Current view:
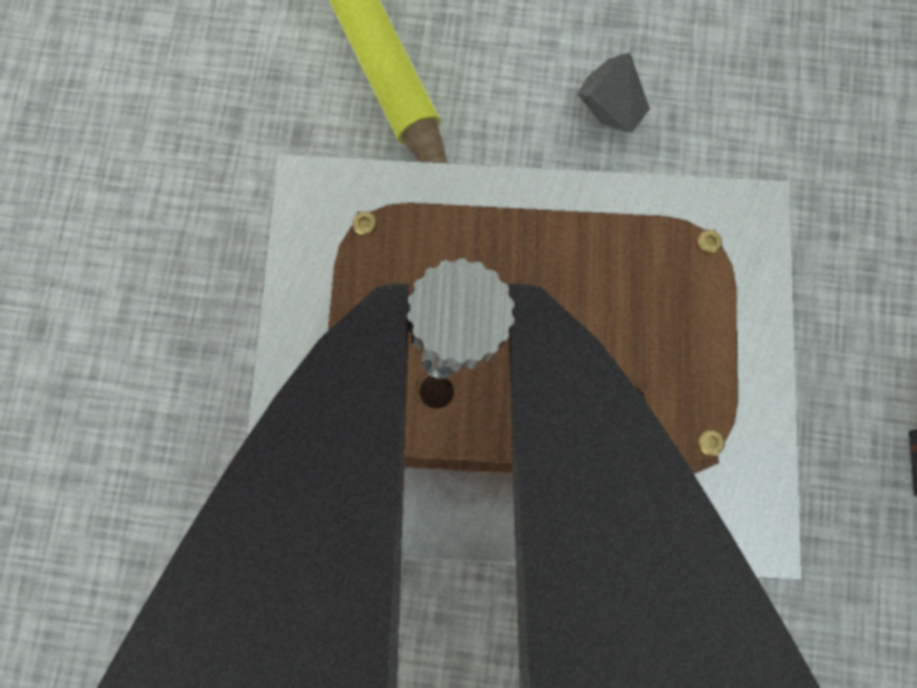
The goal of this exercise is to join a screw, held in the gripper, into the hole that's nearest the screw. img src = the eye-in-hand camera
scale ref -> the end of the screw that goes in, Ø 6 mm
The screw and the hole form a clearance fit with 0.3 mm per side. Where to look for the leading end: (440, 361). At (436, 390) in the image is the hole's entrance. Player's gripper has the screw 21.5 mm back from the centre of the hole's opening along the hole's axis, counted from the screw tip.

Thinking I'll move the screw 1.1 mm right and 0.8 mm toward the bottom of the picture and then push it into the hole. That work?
No. That move goes the wrong way. Swing the screw's back end 6° left, pivoting on its leading end. Move the screw 1.1 mm left and 0.8 mm toward the bottom of the picture. Then slide it straight in.
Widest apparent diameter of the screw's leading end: 35 px
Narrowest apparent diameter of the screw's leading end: 33 px
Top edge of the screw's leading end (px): (440, 344)
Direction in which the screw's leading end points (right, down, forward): [-0.11, 0.23, 0.97]
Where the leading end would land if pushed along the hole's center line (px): (442, 386)
